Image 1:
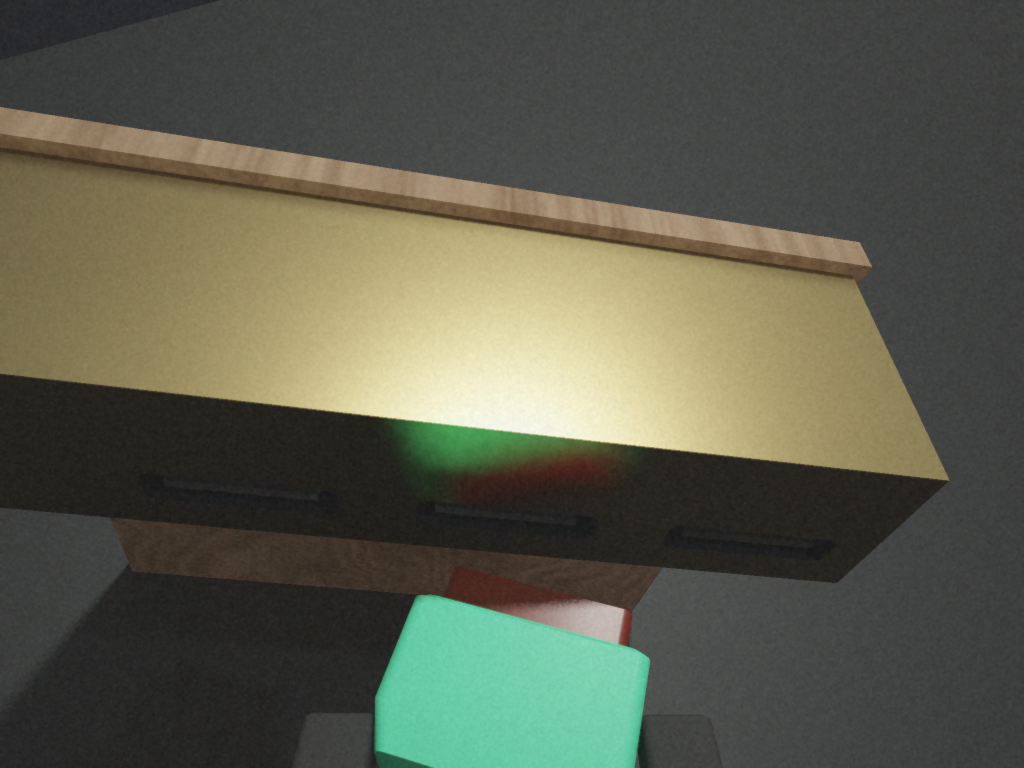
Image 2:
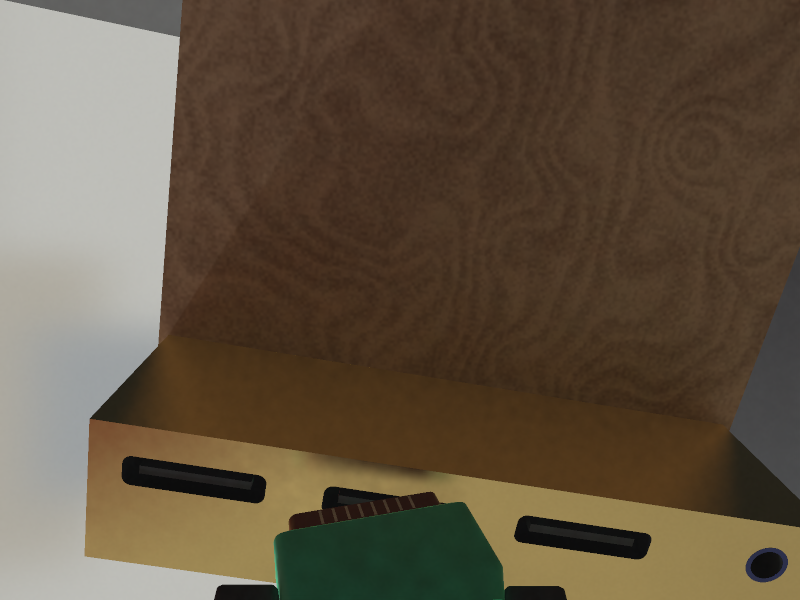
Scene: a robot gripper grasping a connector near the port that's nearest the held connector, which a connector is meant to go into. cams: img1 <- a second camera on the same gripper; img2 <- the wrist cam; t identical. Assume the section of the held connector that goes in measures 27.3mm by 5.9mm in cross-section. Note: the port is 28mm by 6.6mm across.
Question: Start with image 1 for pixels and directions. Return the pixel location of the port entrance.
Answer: (506, 520)

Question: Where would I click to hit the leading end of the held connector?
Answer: (540, 596)

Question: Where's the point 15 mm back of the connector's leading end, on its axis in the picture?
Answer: (514, 693)

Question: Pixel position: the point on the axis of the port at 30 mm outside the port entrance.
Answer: (505, 728)

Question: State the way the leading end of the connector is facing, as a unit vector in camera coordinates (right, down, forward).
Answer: [0.27, -0.68, 0.68]

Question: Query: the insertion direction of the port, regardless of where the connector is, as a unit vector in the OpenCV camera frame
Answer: [0.00, -0.75, 0.67]

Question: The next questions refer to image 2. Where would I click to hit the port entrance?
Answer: (392, 509)

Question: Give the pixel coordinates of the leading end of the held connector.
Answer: (364, 514)

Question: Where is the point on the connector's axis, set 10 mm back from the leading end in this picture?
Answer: (377, 553)

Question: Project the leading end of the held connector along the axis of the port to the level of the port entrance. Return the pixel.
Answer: (366, 484)

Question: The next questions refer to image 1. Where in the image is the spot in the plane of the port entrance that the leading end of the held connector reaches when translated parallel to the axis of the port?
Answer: (539, 539)

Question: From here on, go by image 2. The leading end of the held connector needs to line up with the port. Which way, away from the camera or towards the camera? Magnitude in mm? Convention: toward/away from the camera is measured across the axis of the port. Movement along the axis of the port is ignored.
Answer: 6 mm away

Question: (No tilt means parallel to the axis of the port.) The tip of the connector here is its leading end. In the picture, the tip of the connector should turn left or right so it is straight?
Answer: right

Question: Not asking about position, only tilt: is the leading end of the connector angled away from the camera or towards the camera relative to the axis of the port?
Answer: towards

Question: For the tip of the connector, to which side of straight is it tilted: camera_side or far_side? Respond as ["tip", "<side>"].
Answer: ["tip", "camera_side"]

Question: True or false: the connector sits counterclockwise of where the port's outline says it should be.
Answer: True.

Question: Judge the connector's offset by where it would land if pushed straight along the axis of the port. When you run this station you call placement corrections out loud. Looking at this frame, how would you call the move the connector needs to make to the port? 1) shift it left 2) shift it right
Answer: 2

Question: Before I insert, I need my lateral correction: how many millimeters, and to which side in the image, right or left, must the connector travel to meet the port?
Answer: 5 mm, right
